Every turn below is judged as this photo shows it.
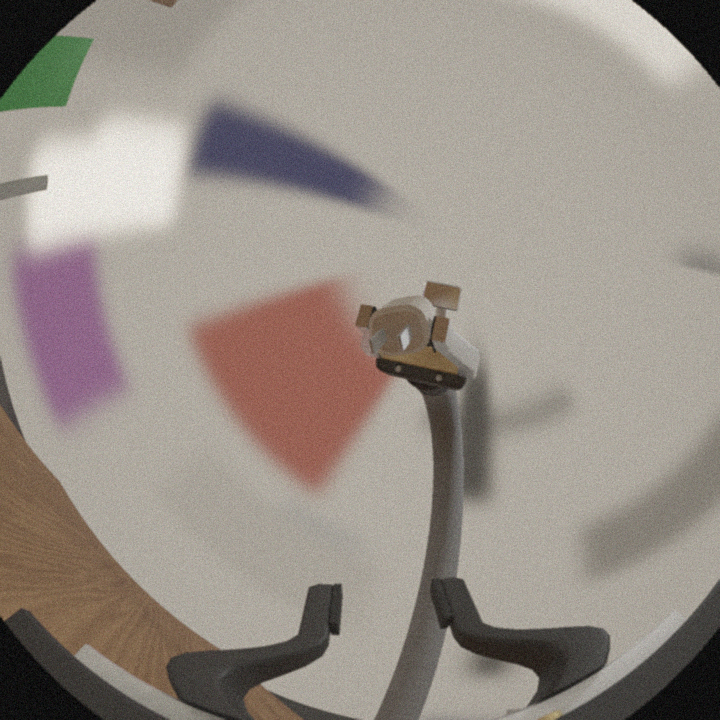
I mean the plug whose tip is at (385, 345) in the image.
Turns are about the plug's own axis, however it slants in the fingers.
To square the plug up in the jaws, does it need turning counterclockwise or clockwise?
Clockwise

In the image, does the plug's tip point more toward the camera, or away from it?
Toward

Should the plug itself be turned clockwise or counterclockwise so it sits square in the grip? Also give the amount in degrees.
Clockwise, 18 degrees
